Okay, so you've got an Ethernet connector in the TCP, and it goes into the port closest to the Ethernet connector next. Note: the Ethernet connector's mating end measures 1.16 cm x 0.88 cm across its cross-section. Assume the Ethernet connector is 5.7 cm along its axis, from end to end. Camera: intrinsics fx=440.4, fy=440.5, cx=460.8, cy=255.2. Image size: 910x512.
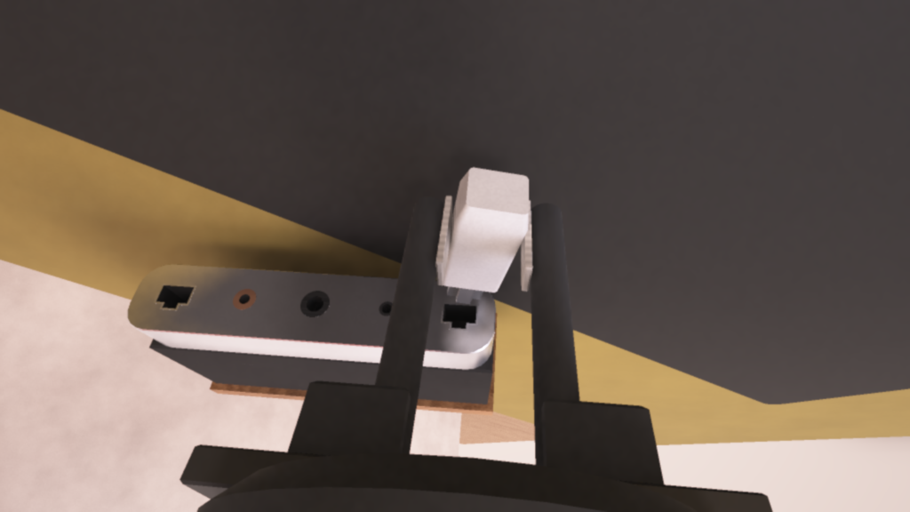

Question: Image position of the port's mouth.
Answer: (459, 313)
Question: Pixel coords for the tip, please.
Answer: (464, 289)
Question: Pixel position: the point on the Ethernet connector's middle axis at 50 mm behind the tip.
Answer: (492, 206)
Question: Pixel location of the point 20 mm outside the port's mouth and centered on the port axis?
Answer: (458, 288)
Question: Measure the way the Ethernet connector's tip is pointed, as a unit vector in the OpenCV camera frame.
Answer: [-0.14, 0.49, 0.86]
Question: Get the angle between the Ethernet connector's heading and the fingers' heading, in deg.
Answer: 80 degrees
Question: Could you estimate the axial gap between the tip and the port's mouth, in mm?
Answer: 5 mm
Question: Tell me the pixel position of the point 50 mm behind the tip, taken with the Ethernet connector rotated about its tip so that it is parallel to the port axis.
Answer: (462, 202)
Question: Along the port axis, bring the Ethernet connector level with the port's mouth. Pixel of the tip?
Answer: (464, 296)
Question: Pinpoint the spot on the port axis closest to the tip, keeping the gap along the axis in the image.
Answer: (459, 307)
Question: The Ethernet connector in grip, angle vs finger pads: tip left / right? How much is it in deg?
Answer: left, 9 degrees
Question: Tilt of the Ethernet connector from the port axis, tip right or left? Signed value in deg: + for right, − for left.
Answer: -9
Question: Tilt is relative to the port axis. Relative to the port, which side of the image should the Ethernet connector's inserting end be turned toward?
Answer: Right
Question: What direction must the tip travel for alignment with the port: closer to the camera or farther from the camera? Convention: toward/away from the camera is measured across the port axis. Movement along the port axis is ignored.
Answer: closer
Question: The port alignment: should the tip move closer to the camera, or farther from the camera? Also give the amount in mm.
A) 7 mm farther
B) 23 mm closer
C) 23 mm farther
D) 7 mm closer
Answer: D
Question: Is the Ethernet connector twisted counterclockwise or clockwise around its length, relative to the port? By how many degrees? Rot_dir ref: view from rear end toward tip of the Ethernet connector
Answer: 0 degrees
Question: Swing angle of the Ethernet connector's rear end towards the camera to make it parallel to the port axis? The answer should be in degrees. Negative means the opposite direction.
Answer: -1
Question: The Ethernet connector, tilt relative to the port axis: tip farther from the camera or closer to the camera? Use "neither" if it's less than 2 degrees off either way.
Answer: neither
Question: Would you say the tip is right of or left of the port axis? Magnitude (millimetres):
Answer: right, 2 mm
